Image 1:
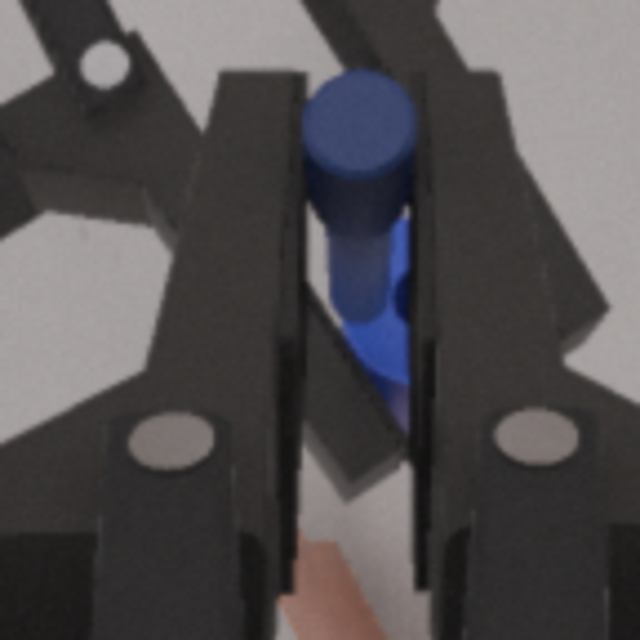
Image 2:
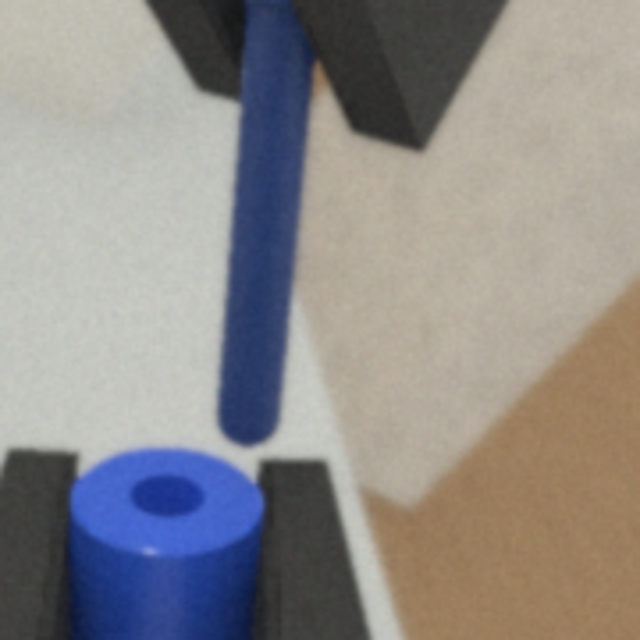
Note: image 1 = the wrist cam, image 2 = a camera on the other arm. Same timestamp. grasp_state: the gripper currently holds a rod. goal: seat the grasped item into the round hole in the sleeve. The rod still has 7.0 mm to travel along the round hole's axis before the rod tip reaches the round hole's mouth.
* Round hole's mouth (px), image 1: [426, 297]
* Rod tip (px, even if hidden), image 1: [359, 301]
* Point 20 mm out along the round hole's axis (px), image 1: [434, 242]
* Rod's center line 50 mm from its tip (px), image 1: [359, 149]
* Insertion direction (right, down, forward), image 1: [-0.10, 0.41, 0.91]
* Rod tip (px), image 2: [245, 442]
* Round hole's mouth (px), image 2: [167, 495]
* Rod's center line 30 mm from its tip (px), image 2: [275, 108]
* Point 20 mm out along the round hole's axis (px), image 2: [176, 292]
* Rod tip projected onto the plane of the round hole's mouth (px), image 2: [241, 510]
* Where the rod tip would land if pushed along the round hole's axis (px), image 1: [359, 318]

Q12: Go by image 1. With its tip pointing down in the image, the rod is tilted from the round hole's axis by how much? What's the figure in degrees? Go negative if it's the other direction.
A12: -2

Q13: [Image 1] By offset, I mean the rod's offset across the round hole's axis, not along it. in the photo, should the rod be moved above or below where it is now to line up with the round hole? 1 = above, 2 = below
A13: 1

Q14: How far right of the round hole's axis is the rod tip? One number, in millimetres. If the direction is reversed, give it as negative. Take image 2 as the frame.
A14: 7
